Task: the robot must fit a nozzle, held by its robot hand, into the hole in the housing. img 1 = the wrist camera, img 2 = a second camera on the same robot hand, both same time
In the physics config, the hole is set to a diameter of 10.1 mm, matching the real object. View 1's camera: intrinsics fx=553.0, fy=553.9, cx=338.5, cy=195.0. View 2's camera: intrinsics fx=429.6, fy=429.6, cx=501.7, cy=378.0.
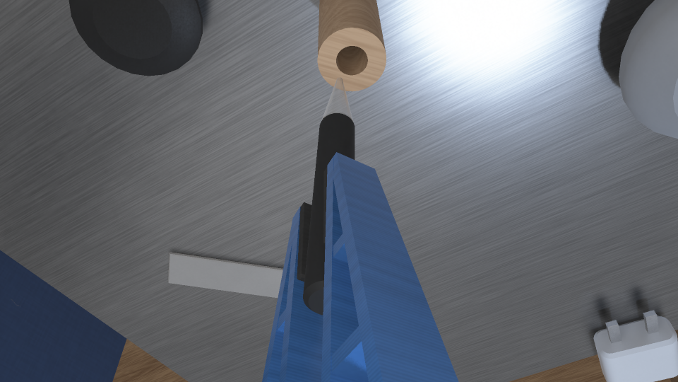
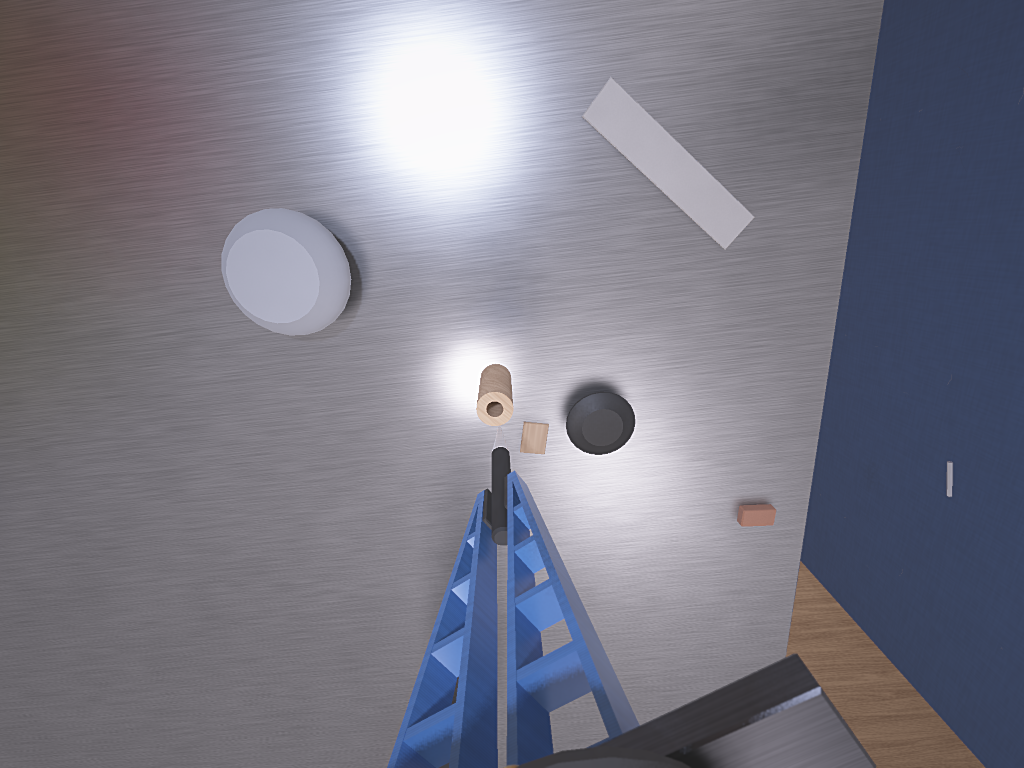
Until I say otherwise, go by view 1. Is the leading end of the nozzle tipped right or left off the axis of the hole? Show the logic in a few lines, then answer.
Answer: Leading end at (339, 79)
30 mm back along its center line: (336, 134)
If it were straight, that would be at (341, 137)
The difference has a component of 4.3 px left
At about 4.0 px/mm, that's 4.3 / 4.0 = 1.1 mm
Its tail end leans asin(1.1 / 30) = 2° that way, so its leading end points right
Answer: right
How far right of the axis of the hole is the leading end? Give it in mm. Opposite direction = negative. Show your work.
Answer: Leading end at (339, 79), hole at (351, 60)
Gap along the axis ≈ 16.9 mm
Pushed straight in, it lands at (338, 54)
Its miss has a component of 12.9 px left
Scale that way ≈ 3.16 px/mm
Offset = 12.9 / 3.16 = 4.1 mm
Answer: -4.1
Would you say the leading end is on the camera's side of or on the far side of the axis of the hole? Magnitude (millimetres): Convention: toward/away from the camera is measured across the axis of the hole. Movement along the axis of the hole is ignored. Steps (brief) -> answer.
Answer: View 1: leading end at (339, 79), hole at (351, 60)
View 2: leading end at (499, 427), hole at (494, 409)
Let g be the gap along the axis, d the offset away from view 1's camera, and s the offset to the right in view 1
s ≈ -4.1 mm
In view 1 it looks 5.1 mm out along the axis: 0.44 g + 0.9 d + 0.02 s = 5.1
In view 2 it looks 10.2 mm out along the axis: 0.4 g - 0.86 d - 0.3 s = 10.2
Solving: g = 17.0 mm, d = -2.5 mm
Answer: camera's side, 2.5 mm
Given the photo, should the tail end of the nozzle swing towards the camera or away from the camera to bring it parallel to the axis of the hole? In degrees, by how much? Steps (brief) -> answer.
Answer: Leading end at (339, 79)
30 mm back along its center line: (336, 134)
If it were straight, that would be at (341, 137)
The difference has a component of 3.7 px towards the camera
At about 3.35 px/mm, that's 3.7 / 3.35 = 1.1 mm
Its tail end leans asin(1.1 / 30) = 2° that way, so its leading end points away from the camera
Answer: away, 2°
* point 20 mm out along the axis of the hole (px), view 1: (354, 92)
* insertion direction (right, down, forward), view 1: [-0.01, -0.64, 0.77]
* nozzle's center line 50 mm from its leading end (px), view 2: (501, 482)
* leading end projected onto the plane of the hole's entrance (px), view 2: (499, 415)
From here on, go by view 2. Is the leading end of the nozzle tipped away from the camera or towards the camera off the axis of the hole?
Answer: towards
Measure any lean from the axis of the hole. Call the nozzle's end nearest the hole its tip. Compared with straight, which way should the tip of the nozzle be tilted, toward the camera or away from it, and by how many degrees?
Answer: Away from the camera, 3°
